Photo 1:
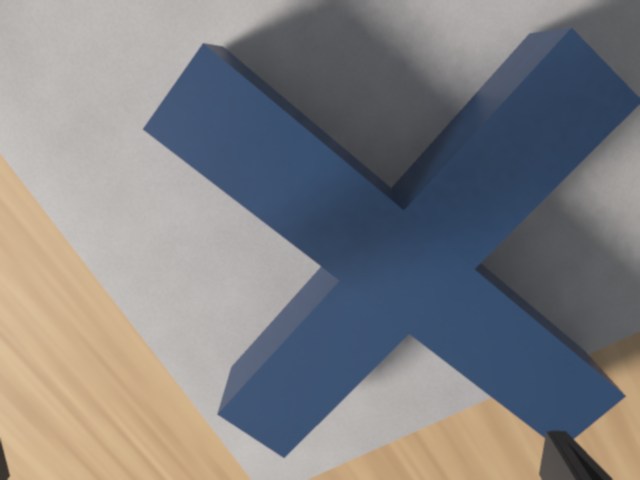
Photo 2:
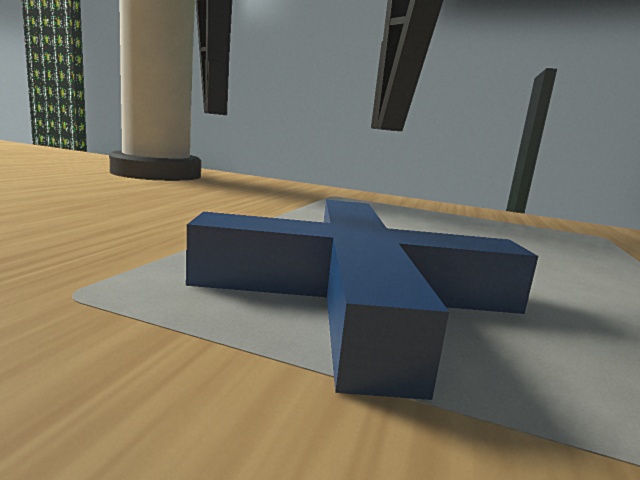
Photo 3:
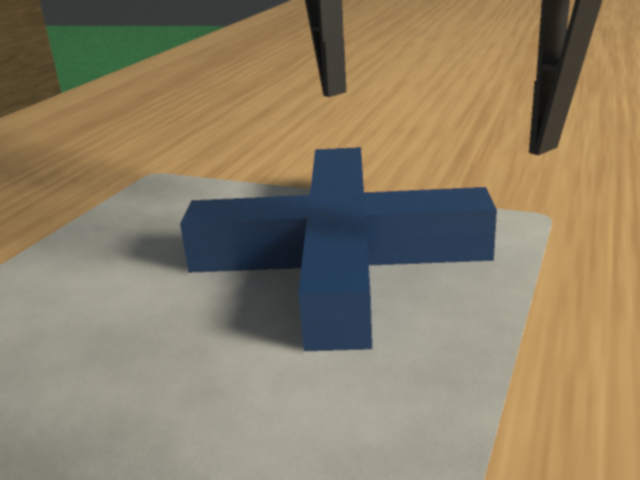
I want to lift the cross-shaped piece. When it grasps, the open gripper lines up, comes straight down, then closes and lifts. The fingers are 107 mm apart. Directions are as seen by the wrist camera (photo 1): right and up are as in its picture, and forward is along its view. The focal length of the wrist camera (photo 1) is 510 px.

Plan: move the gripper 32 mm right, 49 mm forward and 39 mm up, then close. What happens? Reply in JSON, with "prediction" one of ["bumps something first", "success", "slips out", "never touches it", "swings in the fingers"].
{"prediction": "success"}

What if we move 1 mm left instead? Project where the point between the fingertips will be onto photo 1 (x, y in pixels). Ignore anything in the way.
[269, 453]

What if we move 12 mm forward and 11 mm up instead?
[278, 379]
